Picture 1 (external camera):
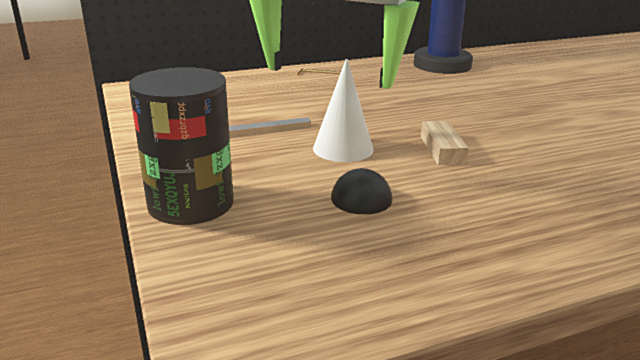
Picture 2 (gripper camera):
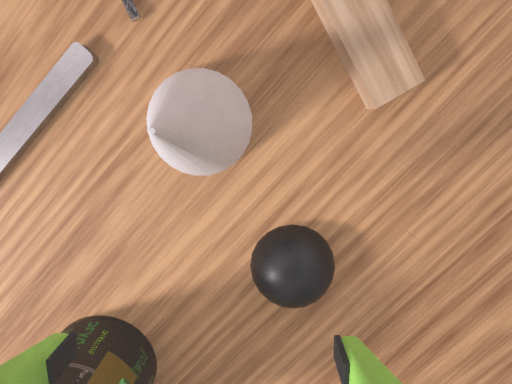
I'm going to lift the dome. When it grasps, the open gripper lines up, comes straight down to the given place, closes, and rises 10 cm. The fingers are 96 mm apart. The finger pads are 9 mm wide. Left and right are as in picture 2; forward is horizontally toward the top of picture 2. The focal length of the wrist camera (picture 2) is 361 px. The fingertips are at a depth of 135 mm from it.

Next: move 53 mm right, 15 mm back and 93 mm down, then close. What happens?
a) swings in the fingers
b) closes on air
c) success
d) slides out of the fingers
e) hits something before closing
c

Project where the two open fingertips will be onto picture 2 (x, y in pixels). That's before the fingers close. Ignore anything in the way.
(236, 272) and (388, 273)

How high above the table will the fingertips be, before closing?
8 mm

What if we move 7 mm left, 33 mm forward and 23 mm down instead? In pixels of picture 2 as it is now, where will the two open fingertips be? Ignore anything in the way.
(81, 238) and (310, 239)
